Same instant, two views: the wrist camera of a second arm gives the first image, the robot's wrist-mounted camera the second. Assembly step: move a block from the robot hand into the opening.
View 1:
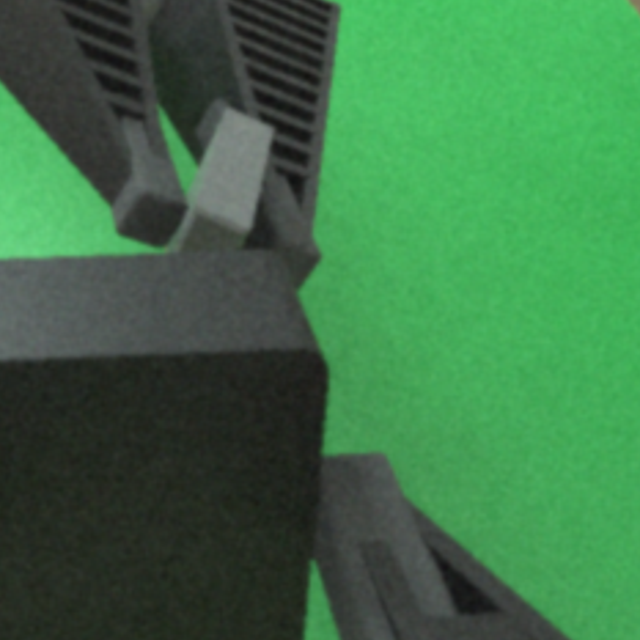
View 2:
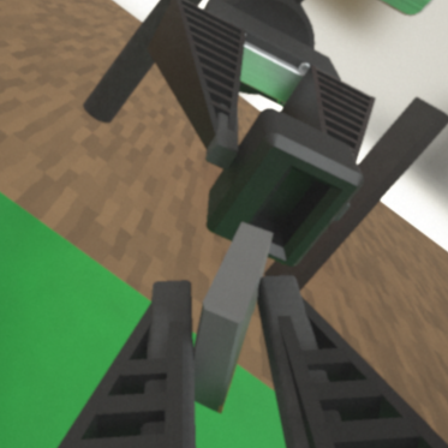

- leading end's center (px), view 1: [192, 279]
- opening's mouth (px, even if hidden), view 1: [101, 408]
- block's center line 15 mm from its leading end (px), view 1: [212, 211]
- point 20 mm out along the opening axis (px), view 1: [89, 287]
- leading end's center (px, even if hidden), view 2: [248, 264]
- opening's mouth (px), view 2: [288, 215]
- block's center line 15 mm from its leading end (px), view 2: [229, 313]
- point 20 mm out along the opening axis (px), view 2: [298, 278]
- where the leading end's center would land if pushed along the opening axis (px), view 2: [246, 198]
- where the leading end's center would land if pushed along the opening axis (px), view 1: [226, 408]

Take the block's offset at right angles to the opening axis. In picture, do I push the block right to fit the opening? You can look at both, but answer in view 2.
Yes

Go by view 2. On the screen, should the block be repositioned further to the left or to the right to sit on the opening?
It should be repositioned further to the right.

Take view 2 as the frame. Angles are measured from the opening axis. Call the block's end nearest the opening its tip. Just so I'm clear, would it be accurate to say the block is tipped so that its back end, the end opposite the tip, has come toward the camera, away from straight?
Yes

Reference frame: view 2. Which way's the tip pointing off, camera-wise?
Away from the camera.

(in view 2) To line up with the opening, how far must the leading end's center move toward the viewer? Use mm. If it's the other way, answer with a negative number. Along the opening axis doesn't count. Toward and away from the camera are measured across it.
-6.7

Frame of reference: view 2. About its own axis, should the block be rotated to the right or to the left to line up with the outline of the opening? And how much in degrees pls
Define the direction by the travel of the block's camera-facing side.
19 degrees right

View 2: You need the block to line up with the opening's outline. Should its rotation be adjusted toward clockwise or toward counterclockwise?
It should be adjusted toward clockwise.

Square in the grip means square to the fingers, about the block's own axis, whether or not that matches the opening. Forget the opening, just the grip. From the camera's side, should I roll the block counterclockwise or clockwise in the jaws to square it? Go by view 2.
counterclockwise

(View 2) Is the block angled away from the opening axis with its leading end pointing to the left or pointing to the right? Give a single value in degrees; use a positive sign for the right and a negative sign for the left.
+14

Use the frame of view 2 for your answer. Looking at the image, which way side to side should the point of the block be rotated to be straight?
Left

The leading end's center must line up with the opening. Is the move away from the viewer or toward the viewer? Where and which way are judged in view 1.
toward
